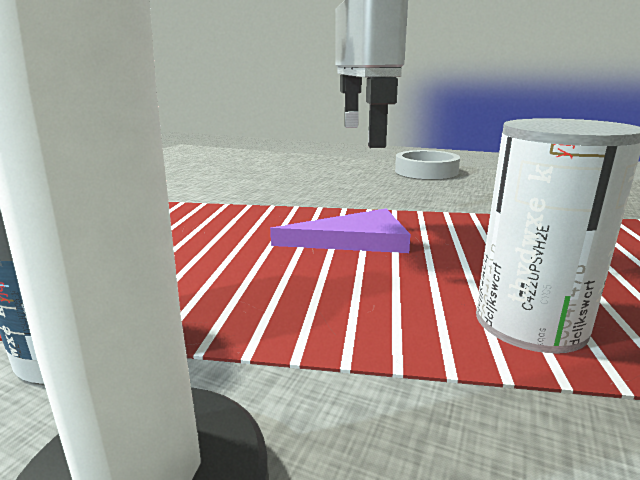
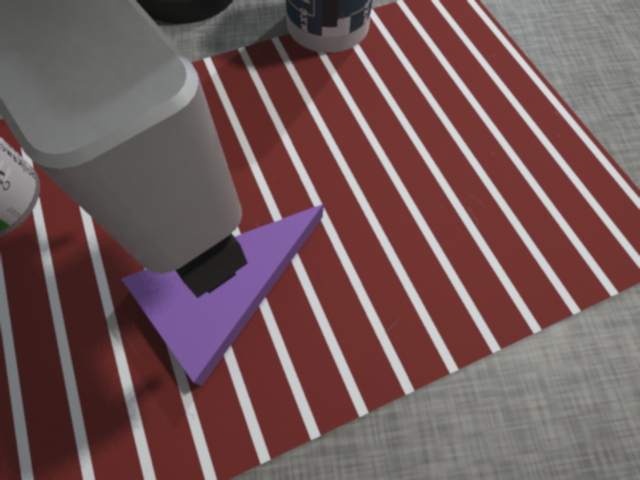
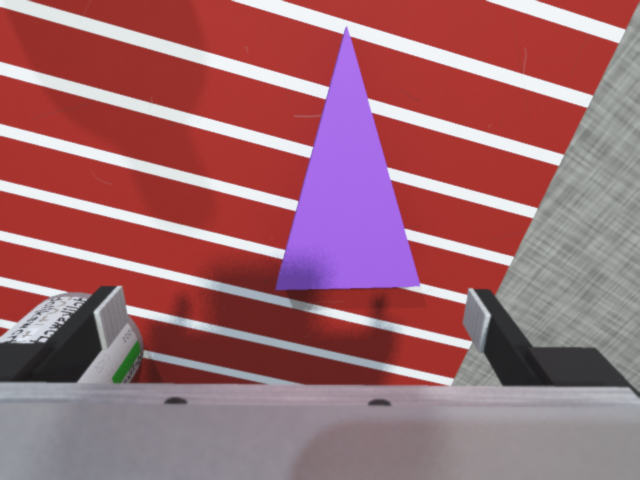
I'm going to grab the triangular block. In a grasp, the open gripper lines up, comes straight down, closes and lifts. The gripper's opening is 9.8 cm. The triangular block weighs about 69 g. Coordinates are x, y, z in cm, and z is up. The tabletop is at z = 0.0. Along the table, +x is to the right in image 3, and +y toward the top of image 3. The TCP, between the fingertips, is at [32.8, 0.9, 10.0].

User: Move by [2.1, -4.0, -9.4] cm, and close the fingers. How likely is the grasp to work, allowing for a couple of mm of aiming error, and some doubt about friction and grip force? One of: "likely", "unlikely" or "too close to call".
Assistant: likely

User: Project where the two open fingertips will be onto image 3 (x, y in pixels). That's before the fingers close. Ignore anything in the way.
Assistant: [254, 277] and [439, 278]
